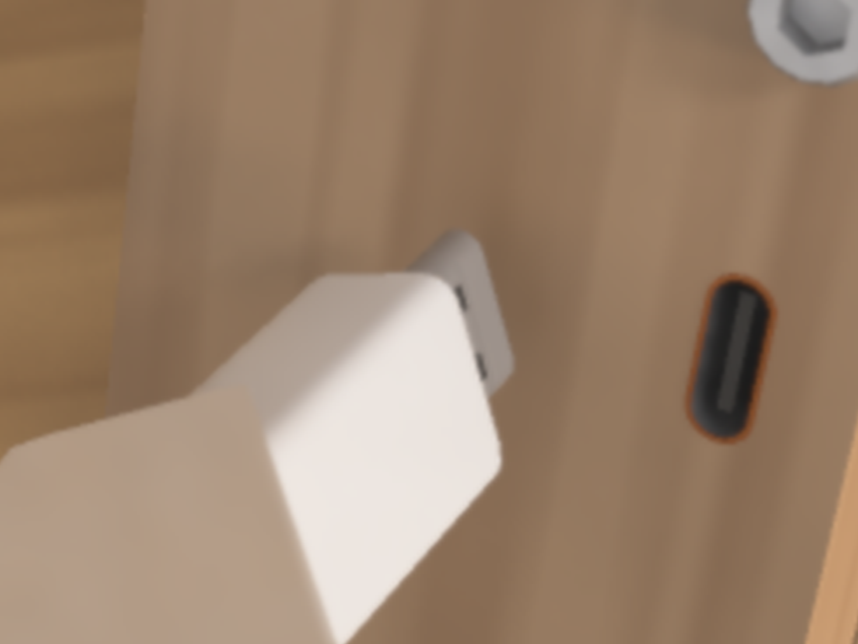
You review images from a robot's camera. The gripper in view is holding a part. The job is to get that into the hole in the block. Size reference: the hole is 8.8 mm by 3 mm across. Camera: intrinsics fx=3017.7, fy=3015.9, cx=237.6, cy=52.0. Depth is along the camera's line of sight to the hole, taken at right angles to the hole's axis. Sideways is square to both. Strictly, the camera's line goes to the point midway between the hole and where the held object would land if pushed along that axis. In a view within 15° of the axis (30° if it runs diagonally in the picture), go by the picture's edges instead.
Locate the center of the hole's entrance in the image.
(730, 359)

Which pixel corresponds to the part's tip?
(477, 303)

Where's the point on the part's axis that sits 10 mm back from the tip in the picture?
(379, 403)

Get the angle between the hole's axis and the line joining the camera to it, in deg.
35 degrees

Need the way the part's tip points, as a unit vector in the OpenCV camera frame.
[0.52, -0.40, 0.76]

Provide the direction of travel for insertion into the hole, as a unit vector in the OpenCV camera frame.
[0.50, -0.35, 0.79]

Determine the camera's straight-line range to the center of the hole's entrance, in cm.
14.6 cm

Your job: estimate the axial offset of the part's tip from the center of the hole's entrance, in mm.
2.4 mm

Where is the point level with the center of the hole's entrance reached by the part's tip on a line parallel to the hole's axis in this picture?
(499, 282)

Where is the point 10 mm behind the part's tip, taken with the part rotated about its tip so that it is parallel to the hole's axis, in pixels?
(382, 393)

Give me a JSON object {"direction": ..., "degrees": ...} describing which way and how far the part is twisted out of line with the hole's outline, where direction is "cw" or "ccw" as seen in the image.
{"direction": "ccw", "degrees": 24}

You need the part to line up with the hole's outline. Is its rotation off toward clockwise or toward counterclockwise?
It's off toward counterclockwise.

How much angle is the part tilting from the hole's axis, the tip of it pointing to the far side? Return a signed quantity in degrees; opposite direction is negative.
-3

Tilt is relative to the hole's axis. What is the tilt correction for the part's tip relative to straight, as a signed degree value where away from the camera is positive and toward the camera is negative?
+3°
